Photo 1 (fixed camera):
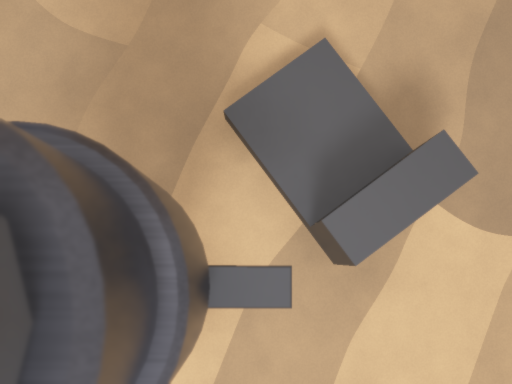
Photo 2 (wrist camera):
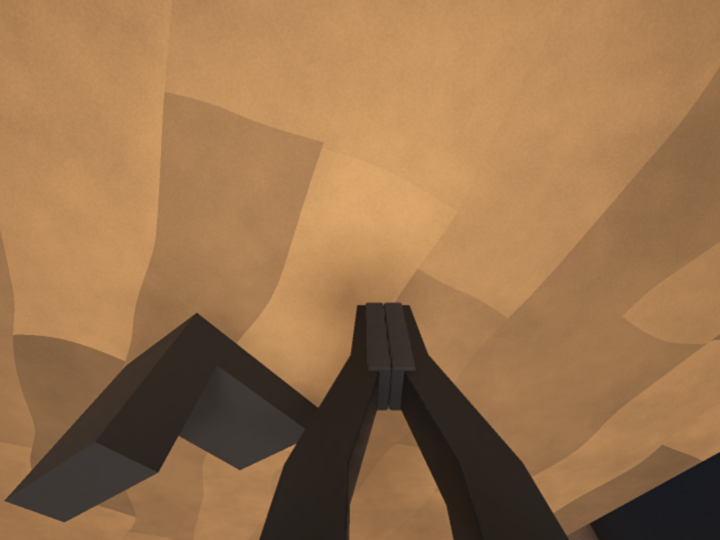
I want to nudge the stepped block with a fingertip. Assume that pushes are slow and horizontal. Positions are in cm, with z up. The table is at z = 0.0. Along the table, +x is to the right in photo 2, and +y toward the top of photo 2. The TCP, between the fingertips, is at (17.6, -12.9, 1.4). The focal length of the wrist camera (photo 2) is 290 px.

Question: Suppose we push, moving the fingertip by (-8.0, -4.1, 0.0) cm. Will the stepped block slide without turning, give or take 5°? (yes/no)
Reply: yes

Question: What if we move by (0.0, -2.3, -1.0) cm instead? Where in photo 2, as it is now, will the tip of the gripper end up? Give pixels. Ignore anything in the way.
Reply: (379, 344)
